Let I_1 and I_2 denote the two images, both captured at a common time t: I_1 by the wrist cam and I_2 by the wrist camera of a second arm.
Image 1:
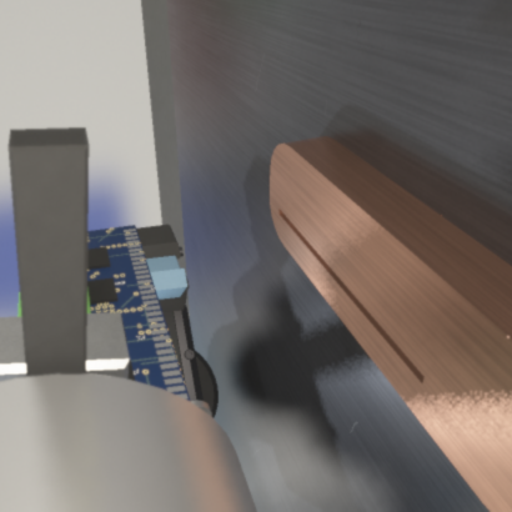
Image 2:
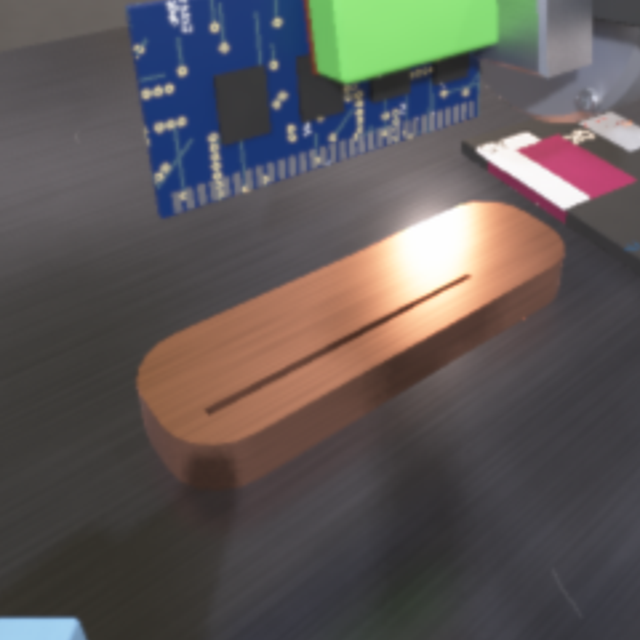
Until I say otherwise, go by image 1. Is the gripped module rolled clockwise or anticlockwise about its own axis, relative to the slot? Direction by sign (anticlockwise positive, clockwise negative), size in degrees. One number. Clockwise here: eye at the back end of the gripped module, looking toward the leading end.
-2
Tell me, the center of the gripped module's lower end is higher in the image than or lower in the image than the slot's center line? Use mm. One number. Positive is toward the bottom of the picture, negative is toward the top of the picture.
-2
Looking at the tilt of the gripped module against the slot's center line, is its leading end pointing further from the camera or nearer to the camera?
Further
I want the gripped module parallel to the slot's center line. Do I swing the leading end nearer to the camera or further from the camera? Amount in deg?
2° nearer
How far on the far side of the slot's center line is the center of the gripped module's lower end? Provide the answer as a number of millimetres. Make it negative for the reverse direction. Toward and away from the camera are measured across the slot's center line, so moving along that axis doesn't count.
2
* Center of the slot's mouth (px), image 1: (334, 276)
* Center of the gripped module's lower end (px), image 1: (157, 297)
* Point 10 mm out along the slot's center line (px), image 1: (293, 283)
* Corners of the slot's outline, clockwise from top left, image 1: (280, 209), (421, 373), (419, 380), (280, 215)
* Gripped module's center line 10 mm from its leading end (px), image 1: (118, 302)
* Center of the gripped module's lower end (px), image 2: (339, 159)
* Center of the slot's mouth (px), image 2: (354, 335)
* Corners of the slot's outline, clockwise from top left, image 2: (208, 407), (464, 274), (470, 278), (213, 413)
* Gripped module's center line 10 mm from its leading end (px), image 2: (337, 108)
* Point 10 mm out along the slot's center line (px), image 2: (353, 296)
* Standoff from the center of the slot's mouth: 43 mm
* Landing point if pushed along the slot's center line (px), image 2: (342, 342)
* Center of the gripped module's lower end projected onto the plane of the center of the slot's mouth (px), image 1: (328, 269)
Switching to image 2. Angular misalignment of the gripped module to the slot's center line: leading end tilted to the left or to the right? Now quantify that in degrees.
1° right
